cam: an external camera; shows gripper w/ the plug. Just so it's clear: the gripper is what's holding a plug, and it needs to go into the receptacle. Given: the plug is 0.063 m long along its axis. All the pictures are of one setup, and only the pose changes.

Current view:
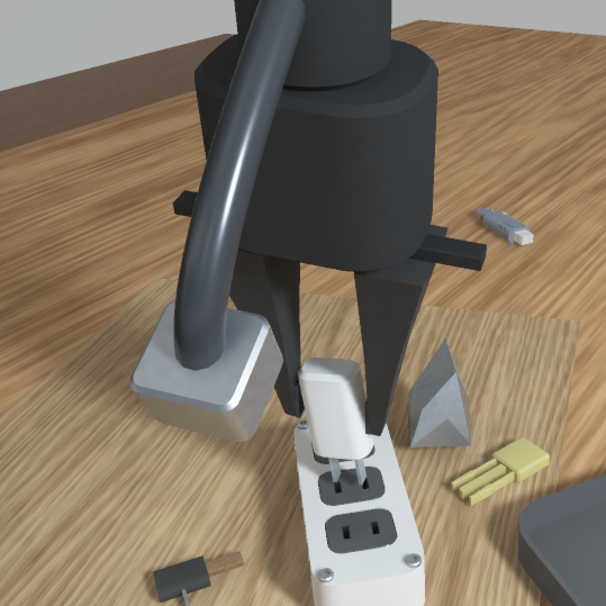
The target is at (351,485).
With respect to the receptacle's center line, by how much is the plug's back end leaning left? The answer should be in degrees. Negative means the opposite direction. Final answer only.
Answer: 6
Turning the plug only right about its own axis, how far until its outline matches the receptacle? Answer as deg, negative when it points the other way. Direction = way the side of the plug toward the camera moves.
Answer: 27
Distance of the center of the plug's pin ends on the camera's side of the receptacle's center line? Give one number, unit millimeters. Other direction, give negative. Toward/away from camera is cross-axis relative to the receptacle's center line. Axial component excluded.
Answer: 0.1
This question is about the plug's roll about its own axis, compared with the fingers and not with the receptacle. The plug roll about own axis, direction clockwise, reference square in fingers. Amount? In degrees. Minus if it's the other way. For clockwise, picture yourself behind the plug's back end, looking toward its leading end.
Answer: 0
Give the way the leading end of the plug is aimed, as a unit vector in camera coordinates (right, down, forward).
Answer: [0.12, 0.89, 0.44]
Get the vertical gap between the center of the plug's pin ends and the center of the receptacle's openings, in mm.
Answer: 3.4

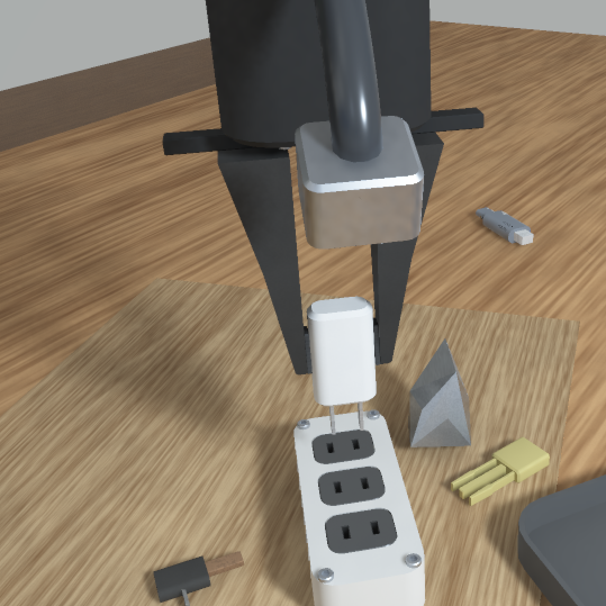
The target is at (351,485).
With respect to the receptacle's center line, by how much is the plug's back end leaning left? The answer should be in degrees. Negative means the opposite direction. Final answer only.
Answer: 0
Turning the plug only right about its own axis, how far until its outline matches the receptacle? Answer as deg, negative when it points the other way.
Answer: 0
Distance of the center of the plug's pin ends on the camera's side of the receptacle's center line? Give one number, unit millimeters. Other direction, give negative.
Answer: 0.4
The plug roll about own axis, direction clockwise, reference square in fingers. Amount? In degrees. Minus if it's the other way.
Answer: 0
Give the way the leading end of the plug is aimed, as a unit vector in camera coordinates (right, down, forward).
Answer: [0.03, 0.90, 0.43]
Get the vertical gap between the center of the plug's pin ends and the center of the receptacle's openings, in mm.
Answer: 32.5

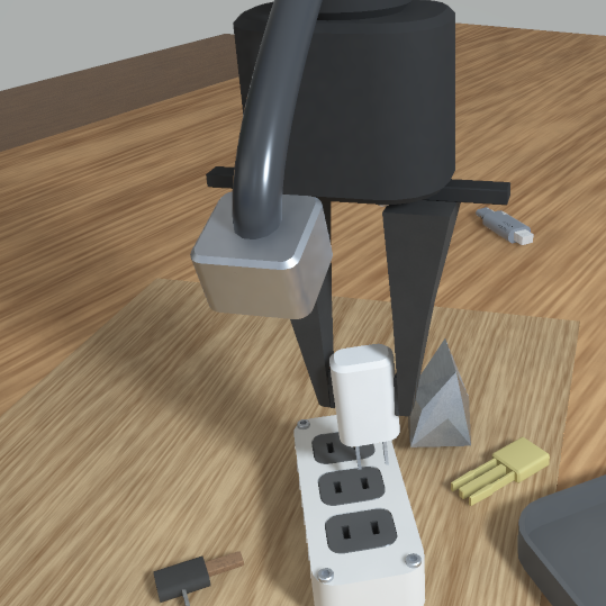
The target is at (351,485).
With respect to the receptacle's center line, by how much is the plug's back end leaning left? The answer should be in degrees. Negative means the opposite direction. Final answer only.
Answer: 2
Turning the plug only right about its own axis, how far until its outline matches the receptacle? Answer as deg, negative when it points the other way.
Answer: 2
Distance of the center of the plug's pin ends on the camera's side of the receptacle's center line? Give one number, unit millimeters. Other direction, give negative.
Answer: -1.8
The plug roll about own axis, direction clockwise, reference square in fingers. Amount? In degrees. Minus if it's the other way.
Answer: -22
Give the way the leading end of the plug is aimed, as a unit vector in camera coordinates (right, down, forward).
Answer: [0.06, 0.85, 0.52]
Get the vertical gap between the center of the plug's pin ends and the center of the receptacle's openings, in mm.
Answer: 10.6

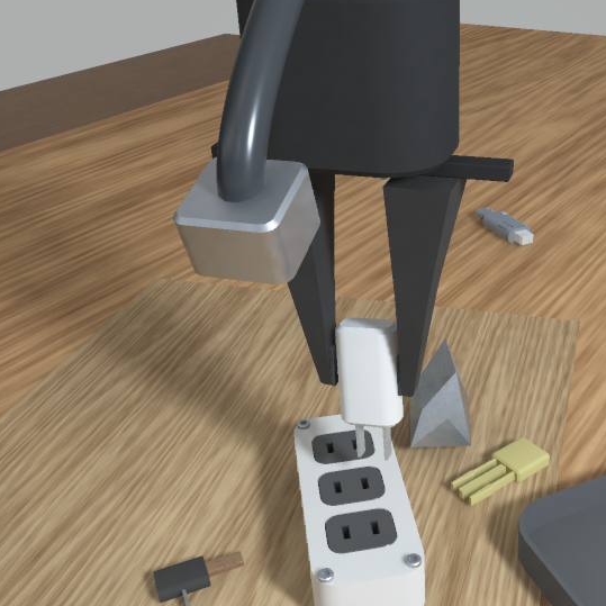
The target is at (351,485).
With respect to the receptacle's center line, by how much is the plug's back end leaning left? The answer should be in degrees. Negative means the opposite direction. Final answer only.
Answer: 0
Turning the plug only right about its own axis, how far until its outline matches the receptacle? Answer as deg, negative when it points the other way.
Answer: 28
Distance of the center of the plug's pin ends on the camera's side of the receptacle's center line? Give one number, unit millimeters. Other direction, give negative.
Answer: 5.8
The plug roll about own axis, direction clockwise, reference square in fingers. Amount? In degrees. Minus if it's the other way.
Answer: 0
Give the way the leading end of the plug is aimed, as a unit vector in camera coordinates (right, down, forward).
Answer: [0.05, 0.97, 0.26]
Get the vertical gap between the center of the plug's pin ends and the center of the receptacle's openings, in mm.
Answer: 20.6

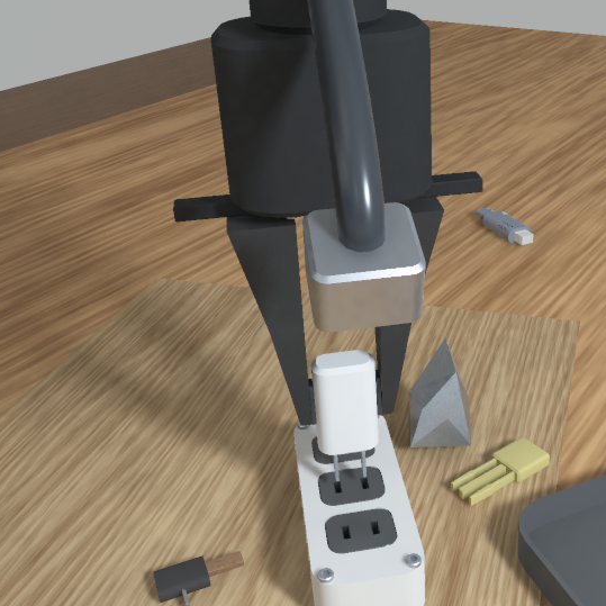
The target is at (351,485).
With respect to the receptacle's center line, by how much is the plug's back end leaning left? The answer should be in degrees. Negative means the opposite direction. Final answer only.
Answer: 0
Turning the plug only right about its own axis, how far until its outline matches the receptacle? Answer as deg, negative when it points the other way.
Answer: 0
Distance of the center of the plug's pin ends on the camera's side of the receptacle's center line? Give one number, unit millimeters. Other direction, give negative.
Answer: 0.0
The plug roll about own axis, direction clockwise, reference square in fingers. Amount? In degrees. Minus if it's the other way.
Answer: 0
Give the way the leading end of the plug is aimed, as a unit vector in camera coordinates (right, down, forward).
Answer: [0.03, 0.90, 0.43]
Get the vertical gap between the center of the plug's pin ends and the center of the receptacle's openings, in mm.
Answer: 5.8

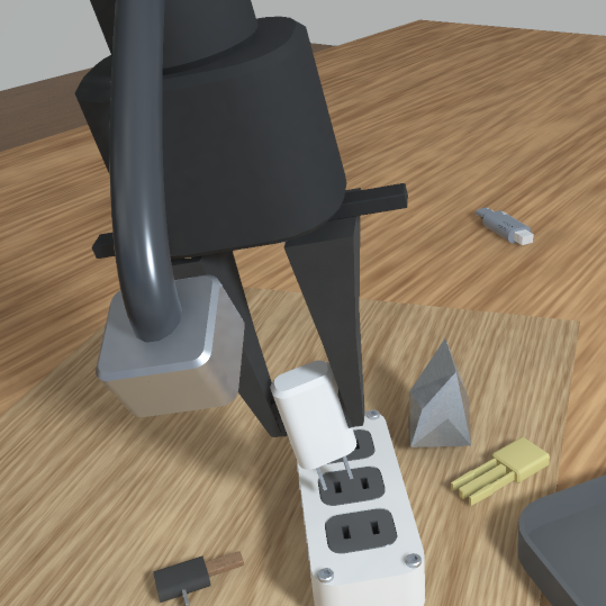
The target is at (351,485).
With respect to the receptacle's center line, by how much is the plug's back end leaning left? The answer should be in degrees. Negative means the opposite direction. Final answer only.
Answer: 11
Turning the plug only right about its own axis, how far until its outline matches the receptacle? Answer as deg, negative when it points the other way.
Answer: -9
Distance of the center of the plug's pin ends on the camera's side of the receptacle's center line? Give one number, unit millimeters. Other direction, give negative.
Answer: 3.9
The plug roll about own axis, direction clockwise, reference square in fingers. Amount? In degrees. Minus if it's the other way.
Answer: -23
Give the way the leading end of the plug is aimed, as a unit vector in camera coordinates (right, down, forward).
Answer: [0.20, 0.83, 0.52]
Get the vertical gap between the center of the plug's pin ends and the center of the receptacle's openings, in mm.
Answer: 6.8

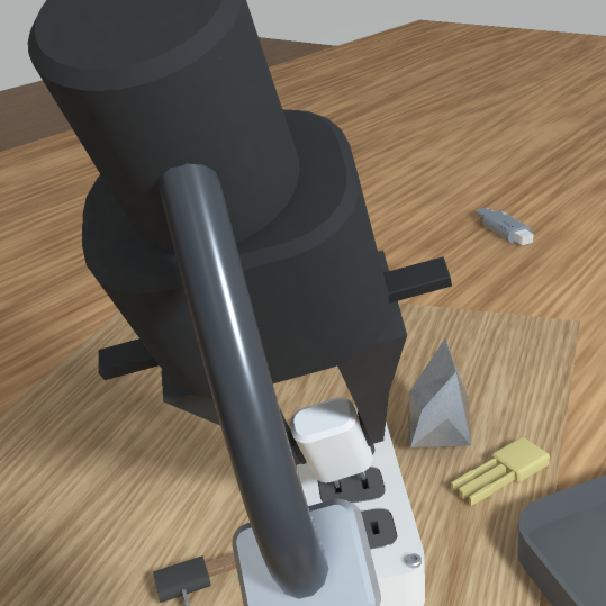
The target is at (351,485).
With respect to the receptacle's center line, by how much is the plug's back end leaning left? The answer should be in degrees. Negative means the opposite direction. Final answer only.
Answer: 9
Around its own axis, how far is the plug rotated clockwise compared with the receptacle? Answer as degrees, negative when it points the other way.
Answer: -2
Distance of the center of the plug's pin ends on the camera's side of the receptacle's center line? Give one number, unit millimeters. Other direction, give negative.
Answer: -2.1
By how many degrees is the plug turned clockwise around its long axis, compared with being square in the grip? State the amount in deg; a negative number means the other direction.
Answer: -2
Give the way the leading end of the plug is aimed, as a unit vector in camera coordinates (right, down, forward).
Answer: [0.13, 0.60, 0.79]
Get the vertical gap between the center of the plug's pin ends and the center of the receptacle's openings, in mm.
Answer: 2.7

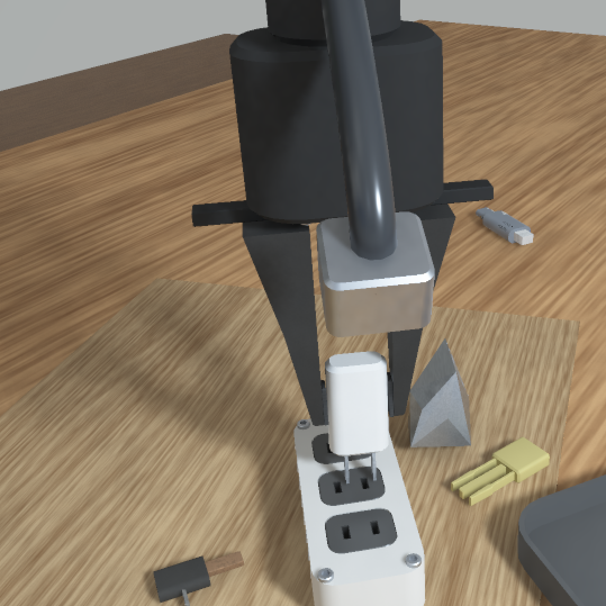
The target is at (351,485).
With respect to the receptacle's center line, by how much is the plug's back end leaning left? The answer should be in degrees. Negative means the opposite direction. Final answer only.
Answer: -1
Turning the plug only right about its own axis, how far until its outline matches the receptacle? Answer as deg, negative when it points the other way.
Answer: 1
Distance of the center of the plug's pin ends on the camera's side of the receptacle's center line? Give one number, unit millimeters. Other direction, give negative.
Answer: -3.4
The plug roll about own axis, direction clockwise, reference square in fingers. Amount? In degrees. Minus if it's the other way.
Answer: 0
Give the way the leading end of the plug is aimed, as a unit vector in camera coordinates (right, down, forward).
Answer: [0.02, 0.93, 0.36]
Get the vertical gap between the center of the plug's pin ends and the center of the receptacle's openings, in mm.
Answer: 0.5
